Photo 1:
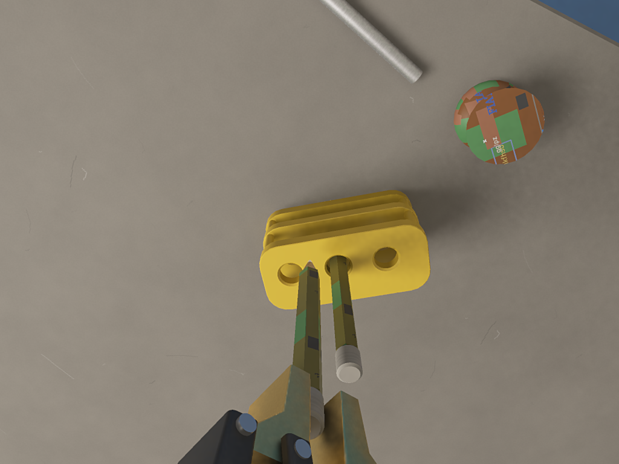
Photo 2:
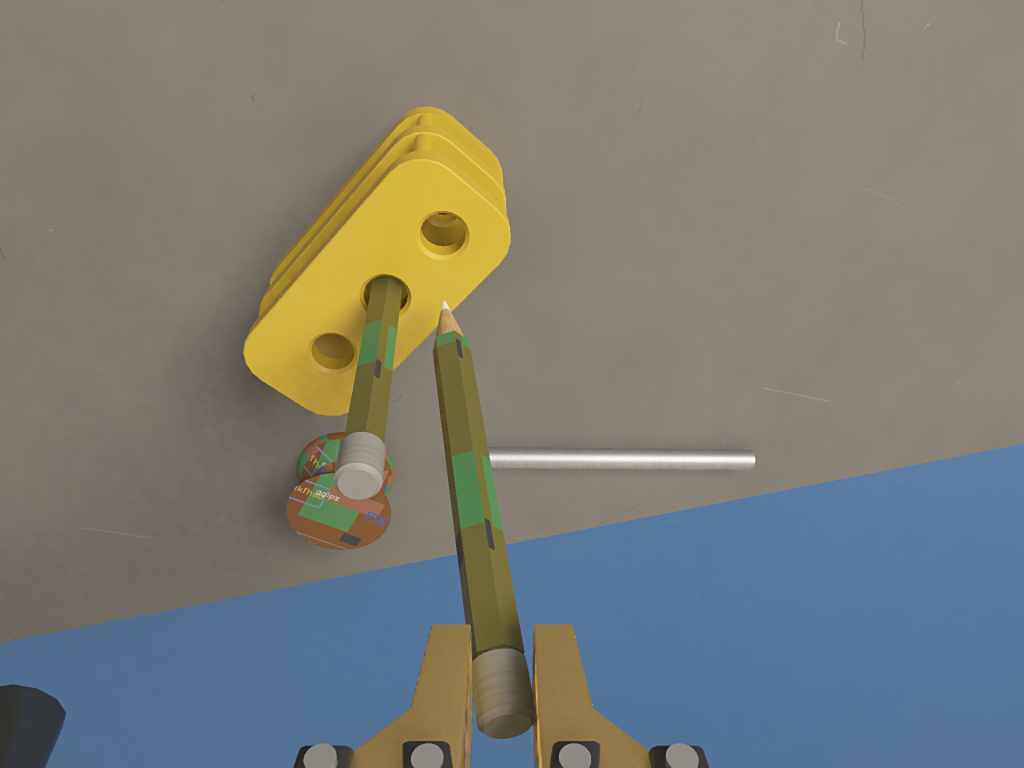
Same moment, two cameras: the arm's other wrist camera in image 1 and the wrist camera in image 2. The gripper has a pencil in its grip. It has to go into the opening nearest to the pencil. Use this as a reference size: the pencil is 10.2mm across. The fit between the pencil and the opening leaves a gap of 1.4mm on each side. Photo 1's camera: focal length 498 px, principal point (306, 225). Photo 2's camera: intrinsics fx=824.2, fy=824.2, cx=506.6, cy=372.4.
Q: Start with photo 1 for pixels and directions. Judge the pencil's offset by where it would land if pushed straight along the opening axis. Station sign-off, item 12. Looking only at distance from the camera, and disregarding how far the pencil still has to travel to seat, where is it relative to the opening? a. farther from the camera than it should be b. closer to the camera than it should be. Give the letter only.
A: b
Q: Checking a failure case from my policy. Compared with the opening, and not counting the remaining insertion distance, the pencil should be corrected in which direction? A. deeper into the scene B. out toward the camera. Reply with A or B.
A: A
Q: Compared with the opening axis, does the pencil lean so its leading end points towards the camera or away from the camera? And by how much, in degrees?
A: Away, 8 degrees
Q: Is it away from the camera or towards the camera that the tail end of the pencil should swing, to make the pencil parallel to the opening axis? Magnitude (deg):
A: Away, 8 degrees
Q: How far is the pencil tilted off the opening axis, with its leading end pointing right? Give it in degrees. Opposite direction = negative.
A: +1
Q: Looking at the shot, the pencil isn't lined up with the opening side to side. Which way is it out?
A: Right
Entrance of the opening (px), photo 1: (291, 274)
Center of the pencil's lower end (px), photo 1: (309, 260)
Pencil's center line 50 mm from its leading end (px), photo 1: (308, 304)
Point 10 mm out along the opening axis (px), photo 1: (290, 284)
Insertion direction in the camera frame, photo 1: [0.01, -0.43, 0.90]
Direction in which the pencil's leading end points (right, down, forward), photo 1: [0.02, -0.30, 0.96]
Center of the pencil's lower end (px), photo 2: (444, 302)
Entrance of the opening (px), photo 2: (442, 236)
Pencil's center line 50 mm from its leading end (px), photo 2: (462, 422)
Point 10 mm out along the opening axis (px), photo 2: (442, 251)
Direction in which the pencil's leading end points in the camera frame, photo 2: [-0.14, -0.63, 0.76]
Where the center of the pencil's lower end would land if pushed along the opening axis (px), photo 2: (444, 288)
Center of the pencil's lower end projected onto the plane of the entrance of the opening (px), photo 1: (309, 252)
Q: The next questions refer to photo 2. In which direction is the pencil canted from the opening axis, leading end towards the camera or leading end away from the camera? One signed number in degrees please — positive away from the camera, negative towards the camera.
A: -6
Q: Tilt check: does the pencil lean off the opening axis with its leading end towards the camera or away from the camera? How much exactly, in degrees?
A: Towards, 6 degrees
